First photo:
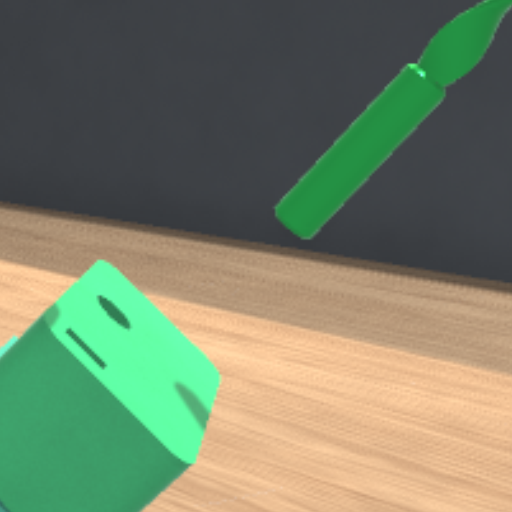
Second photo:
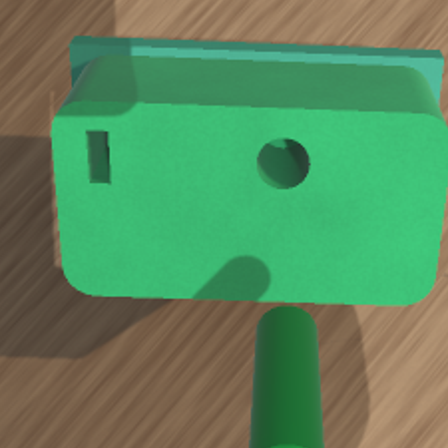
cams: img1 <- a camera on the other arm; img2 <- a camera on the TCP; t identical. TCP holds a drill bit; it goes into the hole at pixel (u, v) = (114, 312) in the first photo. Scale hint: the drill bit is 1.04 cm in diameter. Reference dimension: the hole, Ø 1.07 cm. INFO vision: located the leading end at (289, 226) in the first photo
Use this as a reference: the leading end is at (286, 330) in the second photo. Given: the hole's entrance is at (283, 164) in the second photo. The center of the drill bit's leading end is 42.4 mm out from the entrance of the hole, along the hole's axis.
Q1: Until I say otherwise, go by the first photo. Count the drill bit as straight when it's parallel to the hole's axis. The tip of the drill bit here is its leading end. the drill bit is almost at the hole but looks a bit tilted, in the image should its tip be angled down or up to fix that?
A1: its tip should be angled up.

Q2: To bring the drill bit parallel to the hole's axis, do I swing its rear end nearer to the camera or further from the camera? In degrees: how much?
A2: 0°

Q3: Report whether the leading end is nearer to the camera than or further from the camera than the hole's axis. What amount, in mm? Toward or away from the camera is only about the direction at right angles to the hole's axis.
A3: 2 mm further

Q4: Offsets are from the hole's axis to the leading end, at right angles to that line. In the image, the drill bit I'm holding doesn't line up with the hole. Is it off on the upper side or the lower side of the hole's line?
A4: lower
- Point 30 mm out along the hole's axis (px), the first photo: (204, 223)
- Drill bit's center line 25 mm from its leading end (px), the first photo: (368, 142)
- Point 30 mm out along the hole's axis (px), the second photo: (283, 225)
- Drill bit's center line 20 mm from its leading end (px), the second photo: (286, 390)
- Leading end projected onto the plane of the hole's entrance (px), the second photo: (286, 227)
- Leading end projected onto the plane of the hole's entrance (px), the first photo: (157, 353)
